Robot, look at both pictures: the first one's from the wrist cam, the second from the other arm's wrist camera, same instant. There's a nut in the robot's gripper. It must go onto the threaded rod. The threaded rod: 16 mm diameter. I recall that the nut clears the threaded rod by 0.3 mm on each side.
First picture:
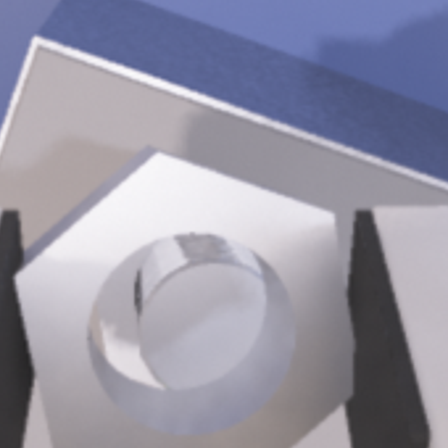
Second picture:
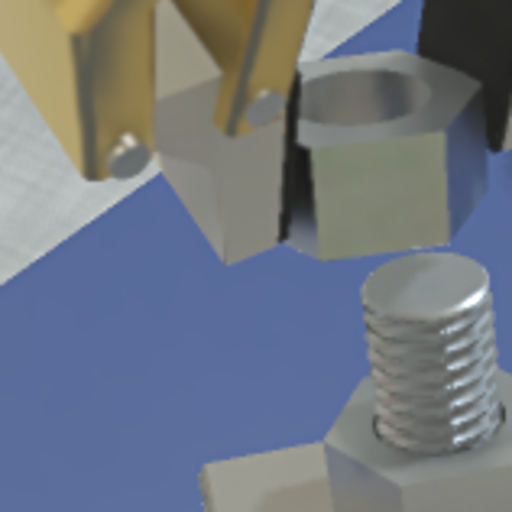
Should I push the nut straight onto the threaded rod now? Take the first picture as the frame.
No. Swing the nut's rear end 4° left, pivoting on its leading end. Move the nut 4 mm right and 5 mm toward the bottom of the picture. Then push it straight on.
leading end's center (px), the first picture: [176, 302]
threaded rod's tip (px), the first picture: [214, 333]
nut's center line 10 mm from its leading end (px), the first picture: [188, 326]
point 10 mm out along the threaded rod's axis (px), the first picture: [221, 360]
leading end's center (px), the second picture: [365, 208]
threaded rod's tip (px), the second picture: [425, 282]
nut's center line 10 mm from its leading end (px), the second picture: [359, 127]
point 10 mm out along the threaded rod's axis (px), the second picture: [417, 206]
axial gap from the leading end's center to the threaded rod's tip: 9 mm
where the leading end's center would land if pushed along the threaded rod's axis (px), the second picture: [373, 276]
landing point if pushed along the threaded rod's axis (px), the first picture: [173, 283]
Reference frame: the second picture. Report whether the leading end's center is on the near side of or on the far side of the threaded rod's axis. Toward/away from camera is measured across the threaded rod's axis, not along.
far side
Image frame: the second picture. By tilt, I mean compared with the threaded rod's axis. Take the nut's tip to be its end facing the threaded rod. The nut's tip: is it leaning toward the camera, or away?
toward
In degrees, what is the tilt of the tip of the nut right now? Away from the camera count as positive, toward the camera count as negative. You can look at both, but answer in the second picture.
-3°
